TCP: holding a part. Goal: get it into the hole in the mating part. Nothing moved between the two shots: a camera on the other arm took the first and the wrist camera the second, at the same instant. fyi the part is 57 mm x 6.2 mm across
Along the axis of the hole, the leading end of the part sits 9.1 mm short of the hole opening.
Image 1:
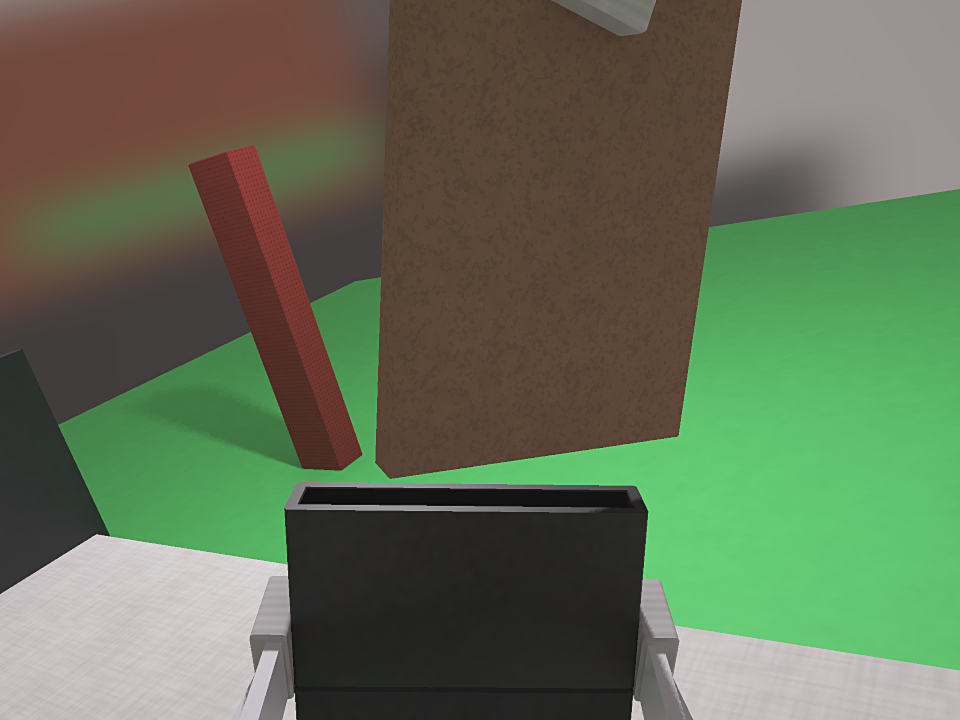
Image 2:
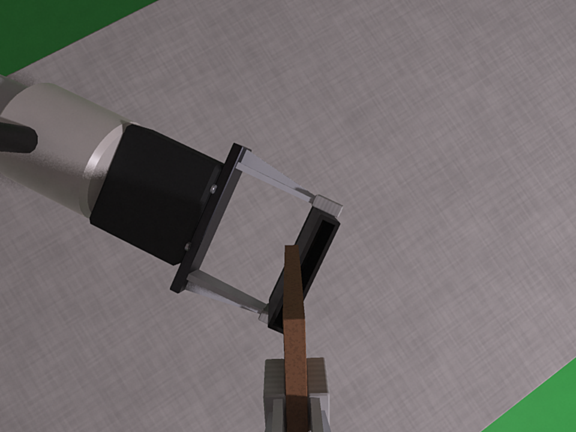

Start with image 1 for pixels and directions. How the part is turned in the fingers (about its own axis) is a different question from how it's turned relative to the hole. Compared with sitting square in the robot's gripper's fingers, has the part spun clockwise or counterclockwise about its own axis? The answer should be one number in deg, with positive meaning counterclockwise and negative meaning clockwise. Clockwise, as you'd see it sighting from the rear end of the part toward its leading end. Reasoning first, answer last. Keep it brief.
Across its leading end, its midline runs from (381, 471) to (667, 431)
Square in the fingers, that would run from (381, 471) to (667, 431)
So it's rolled about 0°
=> 0
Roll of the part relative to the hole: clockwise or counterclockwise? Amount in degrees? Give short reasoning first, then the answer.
Across its leading end, its midline runs from (381, 471) to (667, 431)
Matched to the hole, that would run from (372, 439) to (702, 458)
So it's rolled about 27° counterclockwise
=> counterclockwise, 27°
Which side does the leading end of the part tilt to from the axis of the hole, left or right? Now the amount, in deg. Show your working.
Leading end at (538, 449)
50 mm back along its center line: (566, 148)
If it were straight, that would be at (550, 148)
The difference has a component of 16.1 px right
At about 6.49 px/mm, that's 16.1 / 6.49 = 2.5 mm
Its rear end leans asin(2.5 / 50) = 3° that way, so its leading end points left
=> left, 3°
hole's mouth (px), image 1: (467, 497)
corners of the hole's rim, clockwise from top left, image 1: (306, 487), (626, 490), (633, 507), (299, 503)
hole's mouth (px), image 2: (303, 275)
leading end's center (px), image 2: (293, 304)
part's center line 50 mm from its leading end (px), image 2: (295, 354)
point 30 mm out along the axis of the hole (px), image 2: (307, 294)
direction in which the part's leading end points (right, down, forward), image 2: [0.00, -0.18, 0.98]
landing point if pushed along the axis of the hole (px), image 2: (292, 298)
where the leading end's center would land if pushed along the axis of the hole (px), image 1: (536, 498)
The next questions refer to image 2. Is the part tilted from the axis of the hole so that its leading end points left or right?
right
